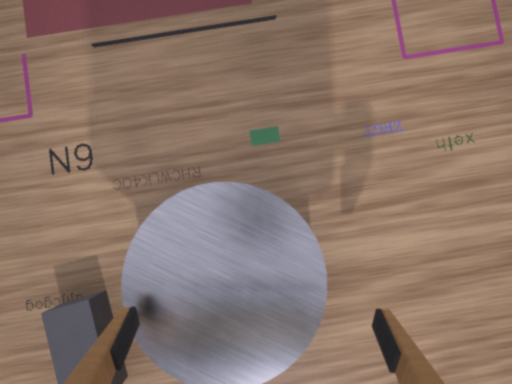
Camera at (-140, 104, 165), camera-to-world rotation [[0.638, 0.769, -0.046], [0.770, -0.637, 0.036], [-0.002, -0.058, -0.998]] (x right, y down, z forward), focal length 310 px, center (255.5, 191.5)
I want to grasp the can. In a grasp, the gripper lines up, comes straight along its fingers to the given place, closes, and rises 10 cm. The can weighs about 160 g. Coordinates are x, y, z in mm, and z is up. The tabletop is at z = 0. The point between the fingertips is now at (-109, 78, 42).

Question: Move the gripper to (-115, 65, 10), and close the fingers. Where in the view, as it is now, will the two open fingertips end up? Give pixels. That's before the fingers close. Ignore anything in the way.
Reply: (135, 300) and (321, 302)

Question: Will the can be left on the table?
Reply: No
